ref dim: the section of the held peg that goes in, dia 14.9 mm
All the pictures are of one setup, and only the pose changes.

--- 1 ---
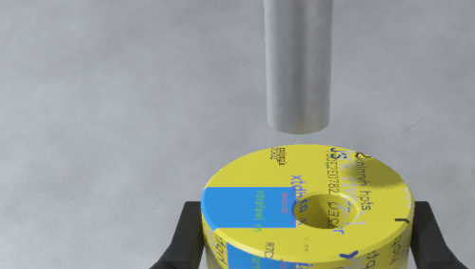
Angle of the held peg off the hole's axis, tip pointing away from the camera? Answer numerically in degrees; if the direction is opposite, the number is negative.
0.0

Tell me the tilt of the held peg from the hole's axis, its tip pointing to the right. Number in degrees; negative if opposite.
0.0

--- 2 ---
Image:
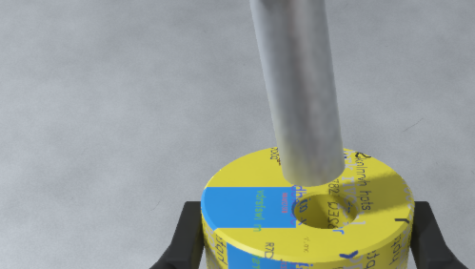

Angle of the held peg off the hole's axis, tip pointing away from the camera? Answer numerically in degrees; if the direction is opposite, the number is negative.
3.1

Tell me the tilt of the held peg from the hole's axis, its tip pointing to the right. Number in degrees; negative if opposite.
8.4

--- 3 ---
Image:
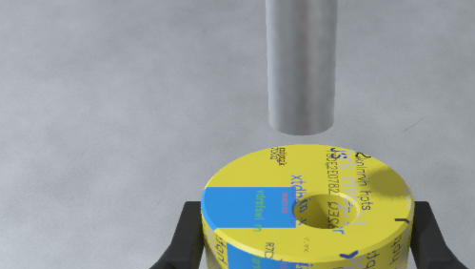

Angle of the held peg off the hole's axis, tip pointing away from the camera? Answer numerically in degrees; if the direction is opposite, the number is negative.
0.0

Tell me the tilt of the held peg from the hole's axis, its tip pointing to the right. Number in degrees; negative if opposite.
0.1

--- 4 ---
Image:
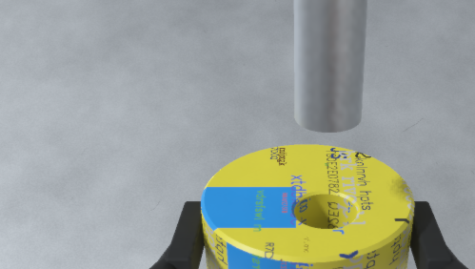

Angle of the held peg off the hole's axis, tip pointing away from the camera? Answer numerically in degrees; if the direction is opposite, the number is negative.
-0.2

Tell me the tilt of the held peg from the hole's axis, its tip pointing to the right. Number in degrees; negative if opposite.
0.4

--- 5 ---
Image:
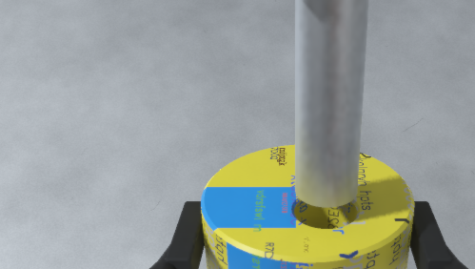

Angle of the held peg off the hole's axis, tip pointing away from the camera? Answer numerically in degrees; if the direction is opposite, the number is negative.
0.0

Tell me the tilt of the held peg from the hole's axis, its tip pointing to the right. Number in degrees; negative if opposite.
0.0

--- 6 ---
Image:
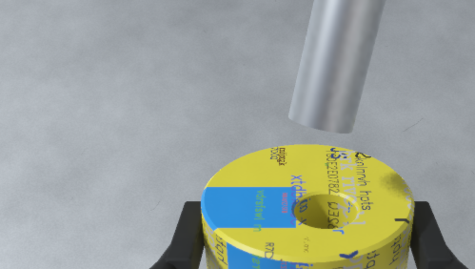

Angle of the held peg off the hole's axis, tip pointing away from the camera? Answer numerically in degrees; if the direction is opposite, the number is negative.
-16.6

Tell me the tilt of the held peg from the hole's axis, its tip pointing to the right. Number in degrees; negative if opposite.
-12.0
